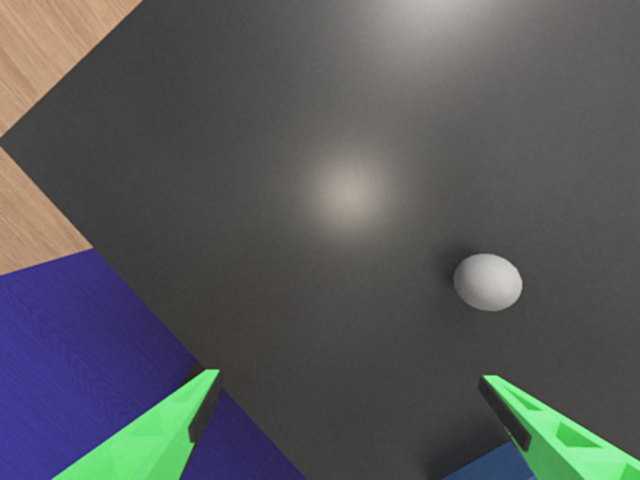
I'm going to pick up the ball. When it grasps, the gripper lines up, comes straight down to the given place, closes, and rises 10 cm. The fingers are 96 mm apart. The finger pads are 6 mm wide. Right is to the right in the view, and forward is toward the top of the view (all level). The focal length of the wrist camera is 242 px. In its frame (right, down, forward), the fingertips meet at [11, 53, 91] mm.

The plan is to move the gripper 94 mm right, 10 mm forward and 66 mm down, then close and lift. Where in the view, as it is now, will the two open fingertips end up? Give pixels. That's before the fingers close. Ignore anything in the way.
[413, 283] and [569, 285]

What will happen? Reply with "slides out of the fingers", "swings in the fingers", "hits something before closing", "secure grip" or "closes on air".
secure grip

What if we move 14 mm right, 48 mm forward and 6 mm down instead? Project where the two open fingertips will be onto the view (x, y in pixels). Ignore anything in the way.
[257, 252] and [531, 256]

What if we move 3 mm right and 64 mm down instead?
[269, 297] and [421, 299]

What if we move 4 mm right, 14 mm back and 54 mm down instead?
[268, 325] and [427, 328]
